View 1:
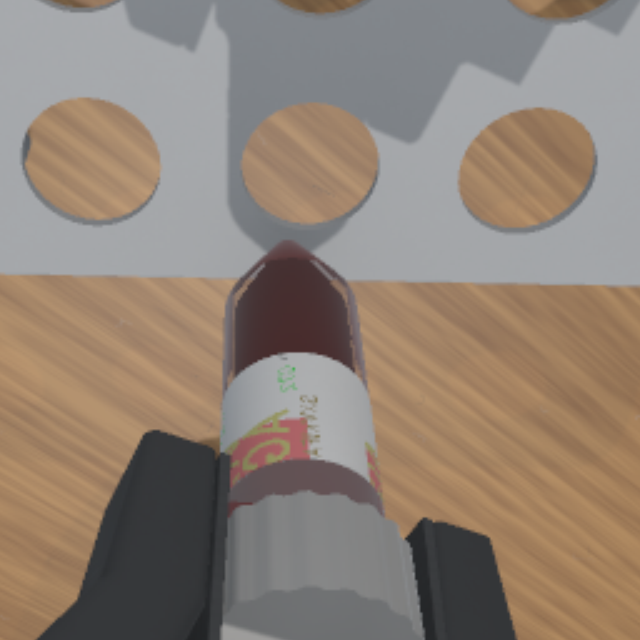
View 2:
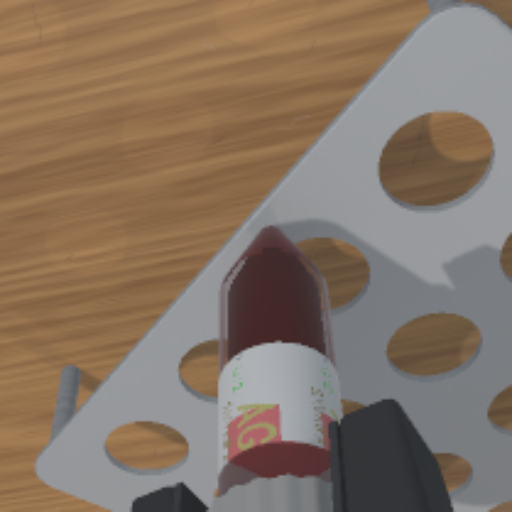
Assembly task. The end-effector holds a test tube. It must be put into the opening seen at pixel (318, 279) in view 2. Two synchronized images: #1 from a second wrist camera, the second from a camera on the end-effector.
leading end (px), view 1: (287, 253)
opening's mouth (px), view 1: (310, 168)
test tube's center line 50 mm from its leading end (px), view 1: (299, 481)
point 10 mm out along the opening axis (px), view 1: (313, 203)
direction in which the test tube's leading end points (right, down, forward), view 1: [-0.01, -0.65, 0.76]
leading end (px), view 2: (270, 236)
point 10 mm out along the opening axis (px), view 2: (322, 314)
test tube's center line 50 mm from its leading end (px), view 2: (281, 448)
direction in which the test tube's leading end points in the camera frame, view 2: [-0.02, -0.74, 0.67]
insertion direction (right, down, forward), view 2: [-0.02, -0.74, 0.67]
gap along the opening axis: 0.1 mm
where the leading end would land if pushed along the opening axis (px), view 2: (270, 235)
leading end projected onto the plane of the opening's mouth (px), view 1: (287, 252)

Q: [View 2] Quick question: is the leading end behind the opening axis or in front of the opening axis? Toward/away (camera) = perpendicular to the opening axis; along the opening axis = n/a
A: in front

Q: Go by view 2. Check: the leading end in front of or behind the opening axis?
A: in front

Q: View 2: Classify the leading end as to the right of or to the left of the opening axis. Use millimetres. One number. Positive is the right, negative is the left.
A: -8.2

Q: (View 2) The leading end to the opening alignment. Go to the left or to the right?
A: right

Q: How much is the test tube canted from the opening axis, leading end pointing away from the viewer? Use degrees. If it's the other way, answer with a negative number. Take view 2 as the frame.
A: 0
